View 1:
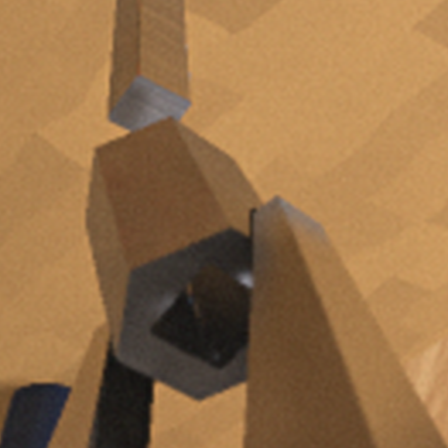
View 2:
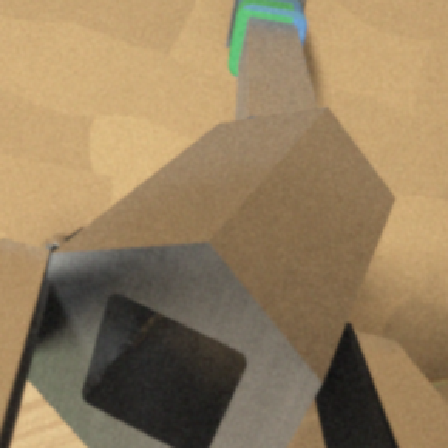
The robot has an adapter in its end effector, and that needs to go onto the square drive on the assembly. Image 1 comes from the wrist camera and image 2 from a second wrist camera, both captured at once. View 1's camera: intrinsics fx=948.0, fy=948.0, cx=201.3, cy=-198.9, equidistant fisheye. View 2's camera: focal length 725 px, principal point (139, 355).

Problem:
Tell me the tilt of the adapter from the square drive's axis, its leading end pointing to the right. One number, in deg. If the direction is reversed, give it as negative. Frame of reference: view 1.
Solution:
-9.0

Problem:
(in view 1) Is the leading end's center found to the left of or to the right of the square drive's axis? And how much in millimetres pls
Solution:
1.9 mm right

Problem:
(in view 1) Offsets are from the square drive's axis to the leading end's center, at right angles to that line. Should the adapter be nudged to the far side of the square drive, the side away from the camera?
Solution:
No

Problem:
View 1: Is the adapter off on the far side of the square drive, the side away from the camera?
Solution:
Yes

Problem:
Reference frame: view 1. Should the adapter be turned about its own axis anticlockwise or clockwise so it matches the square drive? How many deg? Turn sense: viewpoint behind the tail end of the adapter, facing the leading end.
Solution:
7.2° anticlockwise

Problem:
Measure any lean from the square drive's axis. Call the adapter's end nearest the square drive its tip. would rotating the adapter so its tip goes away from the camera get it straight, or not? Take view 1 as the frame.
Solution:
no

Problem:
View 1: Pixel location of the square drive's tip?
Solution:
(148, 111)

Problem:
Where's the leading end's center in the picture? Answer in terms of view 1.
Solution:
(159, 189)

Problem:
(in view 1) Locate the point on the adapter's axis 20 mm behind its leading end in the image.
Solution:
(179, 238)

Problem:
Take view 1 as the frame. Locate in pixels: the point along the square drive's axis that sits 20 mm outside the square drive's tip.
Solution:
(148, 171)

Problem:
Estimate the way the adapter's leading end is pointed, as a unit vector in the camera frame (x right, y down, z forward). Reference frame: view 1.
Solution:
[-0.21, -0.01, 0.98]

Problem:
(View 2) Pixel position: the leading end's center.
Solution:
(285, 207)

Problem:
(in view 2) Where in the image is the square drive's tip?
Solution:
(276, 159)

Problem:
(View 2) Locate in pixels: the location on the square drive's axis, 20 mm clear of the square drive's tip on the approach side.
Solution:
(281, 209)

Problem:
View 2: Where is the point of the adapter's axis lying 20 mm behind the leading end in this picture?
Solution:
(242, 265)

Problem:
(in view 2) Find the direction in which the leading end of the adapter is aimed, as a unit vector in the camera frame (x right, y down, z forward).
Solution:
[0.40, -0.49, 0.77]

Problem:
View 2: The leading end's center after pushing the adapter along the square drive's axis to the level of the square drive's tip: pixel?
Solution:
(279, 147)

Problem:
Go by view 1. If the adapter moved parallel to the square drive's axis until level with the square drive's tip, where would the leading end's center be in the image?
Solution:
(158, 115)

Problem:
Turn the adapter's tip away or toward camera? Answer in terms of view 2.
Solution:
toward

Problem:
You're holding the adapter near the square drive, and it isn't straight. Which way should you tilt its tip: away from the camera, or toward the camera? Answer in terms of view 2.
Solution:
toward
